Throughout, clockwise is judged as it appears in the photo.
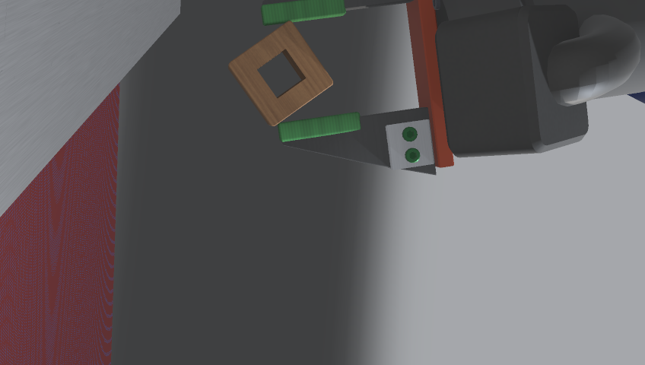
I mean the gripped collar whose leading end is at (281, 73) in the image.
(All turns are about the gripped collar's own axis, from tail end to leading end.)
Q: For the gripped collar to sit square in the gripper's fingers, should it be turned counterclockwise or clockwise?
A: clockwise

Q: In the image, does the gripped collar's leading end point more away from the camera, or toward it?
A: toward
